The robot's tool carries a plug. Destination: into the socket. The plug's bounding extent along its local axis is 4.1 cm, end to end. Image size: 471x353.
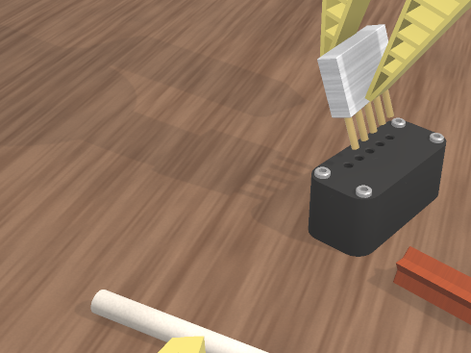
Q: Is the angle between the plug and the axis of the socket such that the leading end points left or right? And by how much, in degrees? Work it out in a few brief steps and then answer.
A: Leading end at [373, 131]
30 mm back along its center line: [358, 65]
If it were straight, that would be at [380, 67]
The difference has a component of 22.2 px left
At about 2.44 px/mm, that's 22.2 / 2.44 = 9.1 mm
Its tail end leans asin(9.1 / 30) = 18° that way, so its leading end points right
Final answer: Right, 18°
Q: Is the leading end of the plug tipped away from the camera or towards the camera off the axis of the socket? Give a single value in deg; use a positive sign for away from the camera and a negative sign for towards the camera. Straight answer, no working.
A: -6
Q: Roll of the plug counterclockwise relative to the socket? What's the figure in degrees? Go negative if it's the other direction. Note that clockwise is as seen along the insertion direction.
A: 6
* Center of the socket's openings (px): [369, 150]
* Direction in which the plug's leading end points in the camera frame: [0.21, 0.91, 0.36]
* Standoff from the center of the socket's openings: 11.1 mm
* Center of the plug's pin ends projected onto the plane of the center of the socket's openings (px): [371, 153]
